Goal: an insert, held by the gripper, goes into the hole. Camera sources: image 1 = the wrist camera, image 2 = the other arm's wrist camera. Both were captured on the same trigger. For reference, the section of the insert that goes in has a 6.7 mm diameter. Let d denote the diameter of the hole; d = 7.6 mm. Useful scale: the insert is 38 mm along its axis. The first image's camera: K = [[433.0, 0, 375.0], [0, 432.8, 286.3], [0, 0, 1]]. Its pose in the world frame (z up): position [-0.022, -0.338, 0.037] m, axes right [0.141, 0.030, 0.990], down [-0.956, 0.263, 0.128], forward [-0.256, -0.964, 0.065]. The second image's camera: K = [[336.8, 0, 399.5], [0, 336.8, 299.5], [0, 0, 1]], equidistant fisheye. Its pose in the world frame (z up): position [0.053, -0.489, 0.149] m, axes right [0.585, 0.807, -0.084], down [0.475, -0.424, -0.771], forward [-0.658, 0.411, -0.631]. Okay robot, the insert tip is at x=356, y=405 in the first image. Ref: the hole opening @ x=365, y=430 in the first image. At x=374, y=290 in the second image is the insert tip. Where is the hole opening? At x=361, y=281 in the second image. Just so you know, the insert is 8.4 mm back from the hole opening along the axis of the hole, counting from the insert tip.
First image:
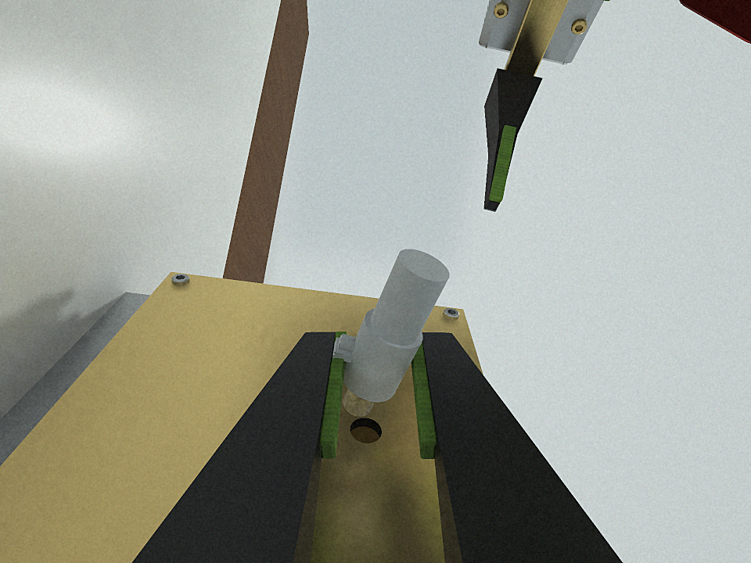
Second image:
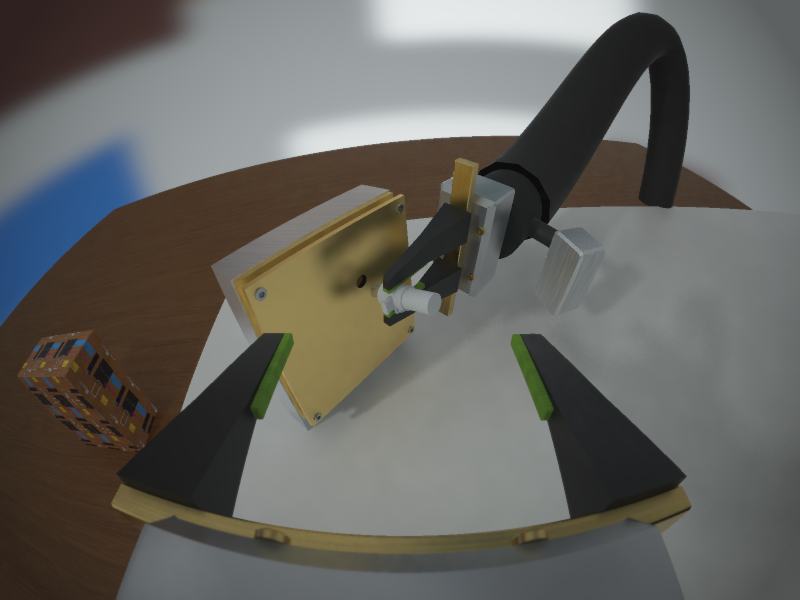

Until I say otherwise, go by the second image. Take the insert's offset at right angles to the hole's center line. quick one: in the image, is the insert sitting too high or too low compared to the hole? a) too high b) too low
b

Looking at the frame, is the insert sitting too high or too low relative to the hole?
Too low

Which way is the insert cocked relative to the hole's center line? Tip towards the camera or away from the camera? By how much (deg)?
8° away

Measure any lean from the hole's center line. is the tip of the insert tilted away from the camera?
yes

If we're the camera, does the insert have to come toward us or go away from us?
toward us

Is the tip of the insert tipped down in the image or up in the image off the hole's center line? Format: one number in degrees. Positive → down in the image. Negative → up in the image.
+8

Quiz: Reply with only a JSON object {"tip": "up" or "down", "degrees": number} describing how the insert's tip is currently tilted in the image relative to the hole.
{"tip": "down", "degrees": 8}
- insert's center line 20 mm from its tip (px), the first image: x=388, y=339
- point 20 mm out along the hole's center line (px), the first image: x=378, y=366
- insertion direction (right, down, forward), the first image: [-0.14, 0.85, 0.50]
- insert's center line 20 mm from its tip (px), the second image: x=403, y=297
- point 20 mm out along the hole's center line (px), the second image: x=390, y=294
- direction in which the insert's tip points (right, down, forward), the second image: [-0.75, -0.17, 0.64]
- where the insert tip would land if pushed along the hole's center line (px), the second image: x=363, y=285
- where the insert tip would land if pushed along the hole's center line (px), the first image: x=352, y=430

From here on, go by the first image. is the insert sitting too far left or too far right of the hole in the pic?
too far left

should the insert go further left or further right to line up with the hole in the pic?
further right
